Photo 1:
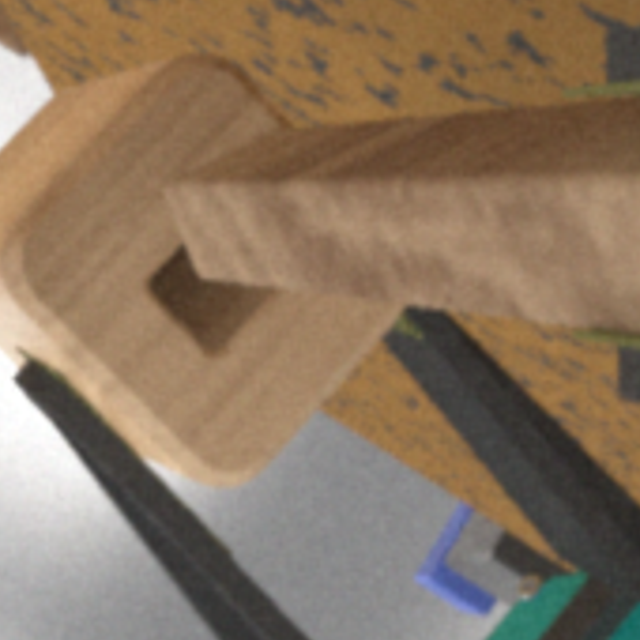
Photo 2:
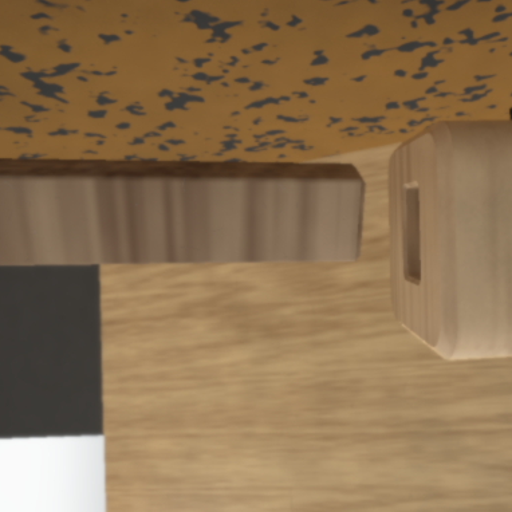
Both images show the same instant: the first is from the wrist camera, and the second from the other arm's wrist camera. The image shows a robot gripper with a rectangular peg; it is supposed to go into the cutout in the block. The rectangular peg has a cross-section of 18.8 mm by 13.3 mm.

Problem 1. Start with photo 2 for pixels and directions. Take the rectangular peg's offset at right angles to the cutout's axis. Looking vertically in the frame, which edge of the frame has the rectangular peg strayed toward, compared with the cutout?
The top edge
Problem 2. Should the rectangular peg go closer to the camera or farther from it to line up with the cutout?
Closer
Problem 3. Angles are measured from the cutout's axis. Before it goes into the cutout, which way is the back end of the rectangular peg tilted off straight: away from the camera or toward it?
The back end is tilted 2.3° toward the camera.
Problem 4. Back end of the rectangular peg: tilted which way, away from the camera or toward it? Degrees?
Toward the camera, 2.3°
